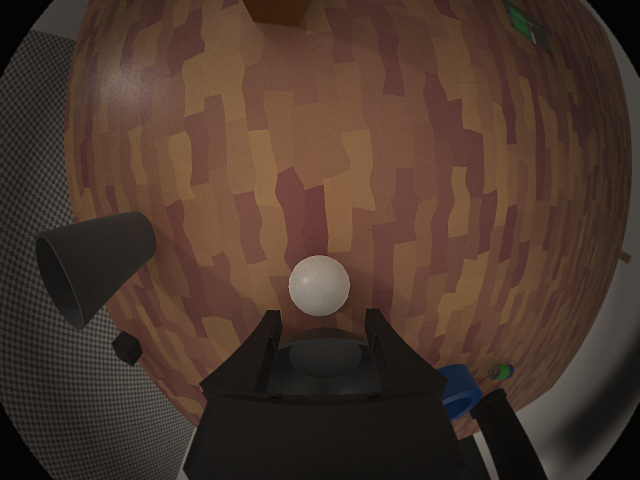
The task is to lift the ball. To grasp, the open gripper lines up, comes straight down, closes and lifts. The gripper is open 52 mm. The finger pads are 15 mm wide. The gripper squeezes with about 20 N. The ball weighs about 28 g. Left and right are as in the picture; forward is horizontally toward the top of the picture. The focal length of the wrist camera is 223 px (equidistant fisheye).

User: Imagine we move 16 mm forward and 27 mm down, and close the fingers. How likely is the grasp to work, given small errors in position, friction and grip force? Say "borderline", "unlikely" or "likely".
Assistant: borderline

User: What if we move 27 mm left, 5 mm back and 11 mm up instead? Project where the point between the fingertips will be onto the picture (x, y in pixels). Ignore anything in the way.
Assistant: [277, 335]
